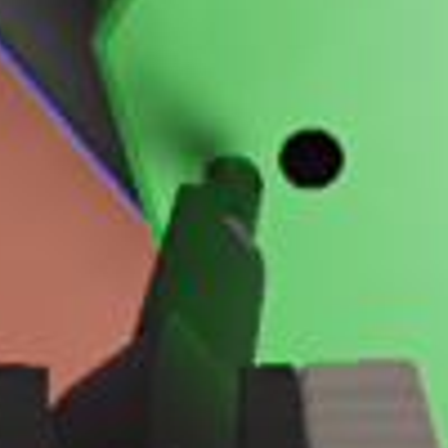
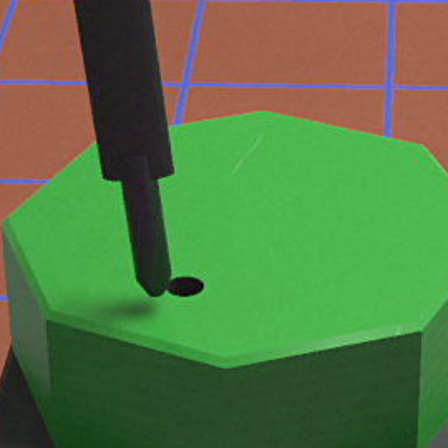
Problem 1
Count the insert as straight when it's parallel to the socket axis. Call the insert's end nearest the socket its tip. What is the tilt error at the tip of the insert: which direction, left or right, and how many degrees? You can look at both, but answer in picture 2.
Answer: Right, 5°

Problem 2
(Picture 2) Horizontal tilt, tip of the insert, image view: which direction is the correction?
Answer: Left

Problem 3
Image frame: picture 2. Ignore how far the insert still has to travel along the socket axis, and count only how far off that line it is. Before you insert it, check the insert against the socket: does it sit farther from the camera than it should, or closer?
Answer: Closer

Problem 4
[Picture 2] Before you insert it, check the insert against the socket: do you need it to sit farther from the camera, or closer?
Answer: Farther

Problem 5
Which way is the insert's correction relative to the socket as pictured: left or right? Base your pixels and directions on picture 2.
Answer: Right

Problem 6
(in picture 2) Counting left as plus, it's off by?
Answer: 3.1 mm

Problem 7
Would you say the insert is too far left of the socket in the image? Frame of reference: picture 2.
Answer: Yes
